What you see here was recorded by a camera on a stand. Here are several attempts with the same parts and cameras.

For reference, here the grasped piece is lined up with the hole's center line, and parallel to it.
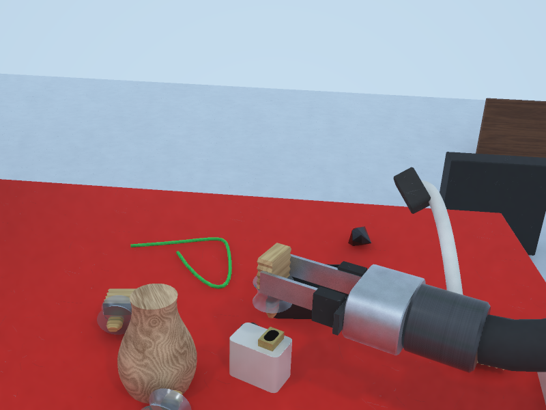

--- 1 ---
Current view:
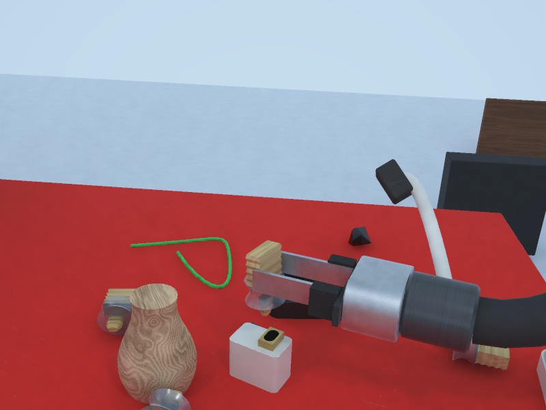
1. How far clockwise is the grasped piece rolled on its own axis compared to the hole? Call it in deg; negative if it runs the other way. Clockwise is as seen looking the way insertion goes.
+4

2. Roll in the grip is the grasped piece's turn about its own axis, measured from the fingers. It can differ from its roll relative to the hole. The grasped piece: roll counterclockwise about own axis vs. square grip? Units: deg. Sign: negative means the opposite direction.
-11

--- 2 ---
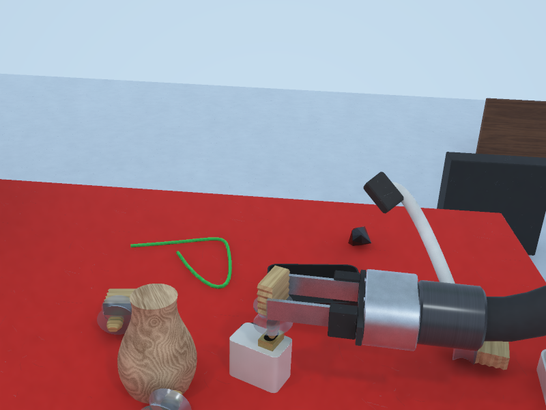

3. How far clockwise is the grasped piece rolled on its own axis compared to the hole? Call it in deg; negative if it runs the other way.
-2

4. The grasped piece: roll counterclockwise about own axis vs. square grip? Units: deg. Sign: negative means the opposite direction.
-17

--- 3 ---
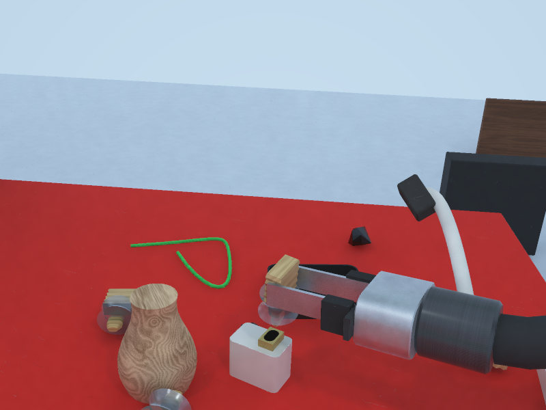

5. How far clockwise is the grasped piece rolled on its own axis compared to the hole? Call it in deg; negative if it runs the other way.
0

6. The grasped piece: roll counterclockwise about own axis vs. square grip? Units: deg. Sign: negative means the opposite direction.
+1

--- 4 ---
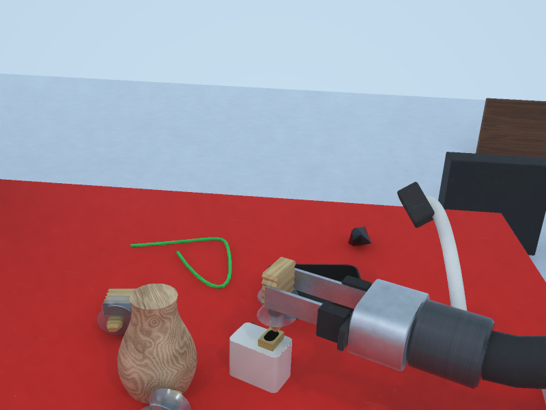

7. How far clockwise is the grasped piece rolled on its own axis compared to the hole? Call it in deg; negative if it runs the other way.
0

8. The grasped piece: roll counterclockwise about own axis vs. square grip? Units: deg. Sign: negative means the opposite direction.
0

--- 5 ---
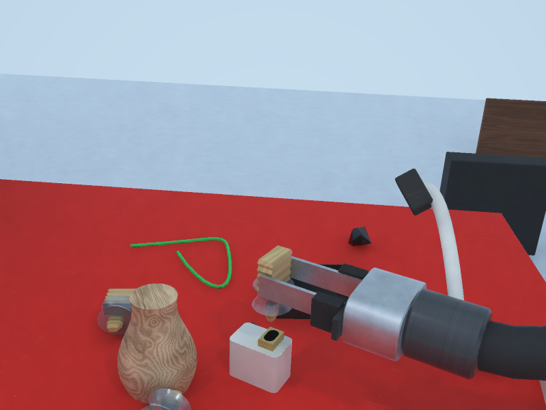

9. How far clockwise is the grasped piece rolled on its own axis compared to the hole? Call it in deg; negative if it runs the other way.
+1

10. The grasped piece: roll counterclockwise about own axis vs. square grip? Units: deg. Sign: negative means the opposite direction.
0

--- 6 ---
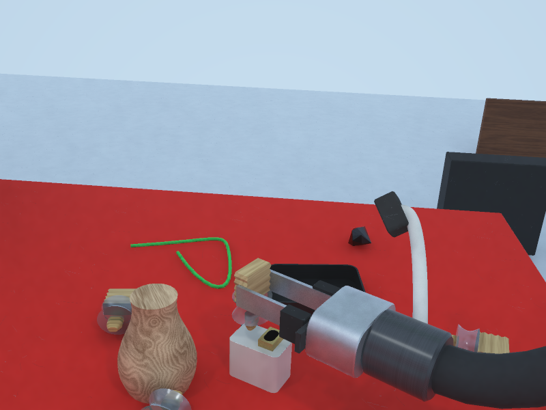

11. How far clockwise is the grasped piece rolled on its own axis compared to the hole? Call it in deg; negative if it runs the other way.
+7

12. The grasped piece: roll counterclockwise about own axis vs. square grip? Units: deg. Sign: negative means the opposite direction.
0

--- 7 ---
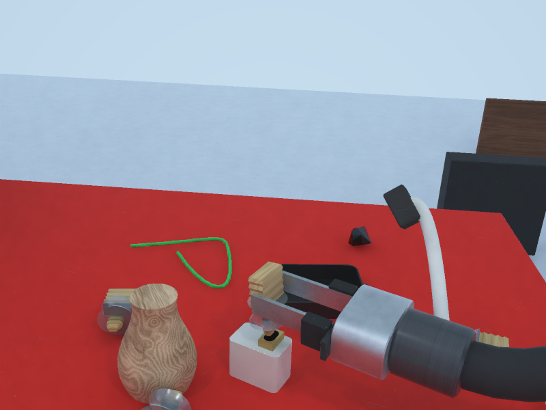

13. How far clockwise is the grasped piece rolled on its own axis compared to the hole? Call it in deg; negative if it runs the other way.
+2

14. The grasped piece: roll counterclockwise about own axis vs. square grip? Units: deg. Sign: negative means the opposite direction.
+1
